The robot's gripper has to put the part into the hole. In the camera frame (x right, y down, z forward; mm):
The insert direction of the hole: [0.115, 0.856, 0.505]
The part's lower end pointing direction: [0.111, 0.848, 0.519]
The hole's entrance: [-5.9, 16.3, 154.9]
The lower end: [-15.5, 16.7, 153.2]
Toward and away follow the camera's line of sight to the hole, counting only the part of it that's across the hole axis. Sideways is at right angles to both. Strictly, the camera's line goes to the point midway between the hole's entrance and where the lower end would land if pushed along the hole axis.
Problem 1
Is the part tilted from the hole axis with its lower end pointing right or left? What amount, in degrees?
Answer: Left, 0.1 degrees
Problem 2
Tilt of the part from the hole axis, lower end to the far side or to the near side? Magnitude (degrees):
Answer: Far side, 0.9 degrees
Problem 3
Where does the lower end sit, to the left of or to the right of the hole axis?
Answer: Left
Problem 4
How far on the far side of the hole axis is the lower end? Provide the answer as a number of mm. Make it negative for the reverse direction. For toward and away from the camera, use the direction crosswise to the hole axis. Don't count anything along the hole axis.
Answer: -0.1
